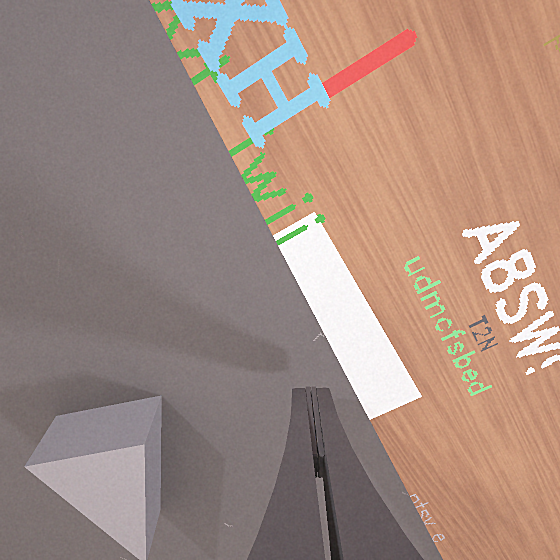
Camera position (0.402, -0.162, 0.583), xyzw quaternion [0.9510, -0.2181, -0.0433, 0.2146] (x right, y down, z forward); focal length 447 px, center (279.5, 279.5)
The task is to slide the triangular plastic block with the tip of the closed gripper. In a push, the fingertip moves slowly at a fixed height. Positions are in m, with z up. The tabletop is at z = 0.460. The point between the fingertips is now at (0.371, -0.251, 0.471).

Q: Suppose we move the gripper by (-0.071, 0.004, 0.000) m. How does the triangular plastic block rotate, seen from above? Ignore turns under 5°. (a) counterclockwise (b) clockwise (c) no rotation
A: a
